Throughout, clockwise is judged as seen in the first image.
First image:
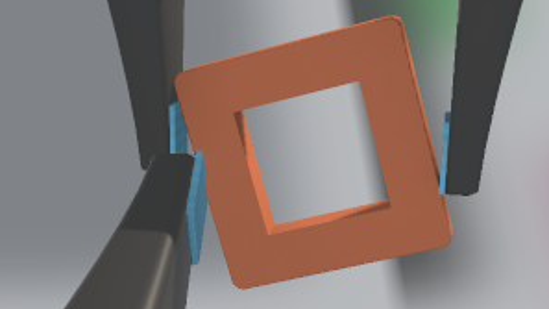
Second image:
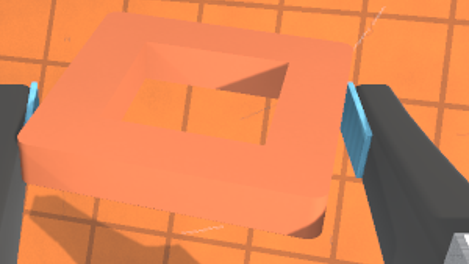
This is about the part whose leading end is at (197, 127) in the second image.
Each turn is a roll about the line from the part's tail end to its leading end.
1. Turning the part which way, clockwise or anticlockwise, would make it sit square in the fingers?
clockwise

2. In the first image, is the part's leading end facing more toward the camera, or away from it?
toward

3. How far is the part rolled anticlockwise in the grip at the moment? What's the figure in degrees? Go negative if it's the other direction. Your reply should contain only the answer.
+17
